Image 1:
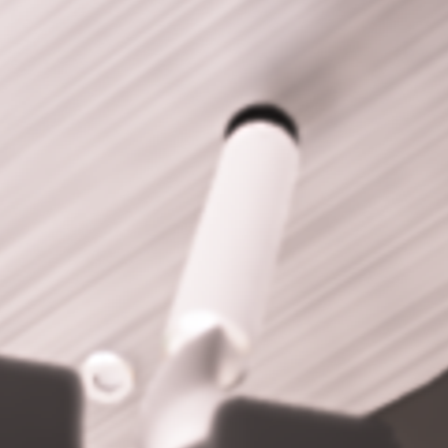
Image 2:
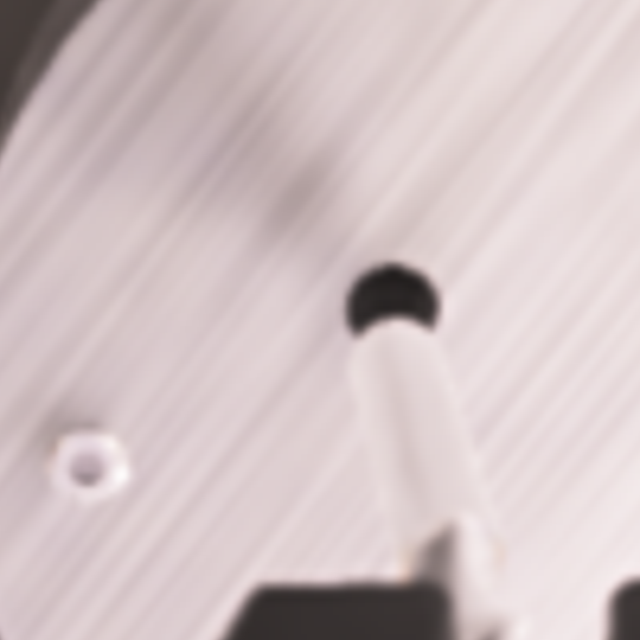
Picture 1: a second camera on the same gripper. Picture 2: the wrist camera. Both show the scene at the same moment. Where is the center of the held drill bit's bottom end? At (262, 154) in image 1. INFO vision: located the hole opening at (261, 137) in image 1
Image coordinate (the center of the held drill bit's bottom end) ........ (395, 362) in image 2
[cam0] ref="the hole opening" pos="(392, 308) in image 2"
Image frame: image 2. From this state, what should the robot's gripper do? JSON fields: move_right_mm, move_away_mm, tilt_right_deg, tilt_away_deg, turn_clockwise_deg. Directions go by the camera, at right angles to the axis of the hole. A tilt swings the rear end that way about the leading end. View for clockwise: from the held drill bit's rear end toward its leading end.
{"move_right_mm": 0.2, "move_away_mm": -1.2, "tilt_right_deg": -3, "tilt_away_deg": 0, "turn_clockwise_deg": 0}
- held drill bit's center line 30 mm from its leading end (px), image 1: (203, 367)
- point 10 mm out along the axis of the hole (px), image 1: (252, 195)
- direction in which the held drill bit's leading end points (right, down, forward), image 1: [0.17, -0.40, 0.90]
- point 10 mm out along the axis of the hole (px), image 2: (400, 370)
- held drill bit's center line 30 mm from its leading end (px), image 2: (455, 576)
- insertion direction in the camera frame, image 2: [-0.12, -0.35, 0.93]
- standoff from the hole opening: 5.6 mm
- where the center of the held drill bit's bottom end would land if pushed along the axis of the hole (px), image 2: (391, 328)
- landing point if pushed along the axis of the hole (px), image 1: (267, 123)
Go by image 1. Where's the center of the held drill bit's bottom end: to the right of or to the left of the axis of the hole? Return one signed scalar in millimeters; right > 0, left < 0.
0.2
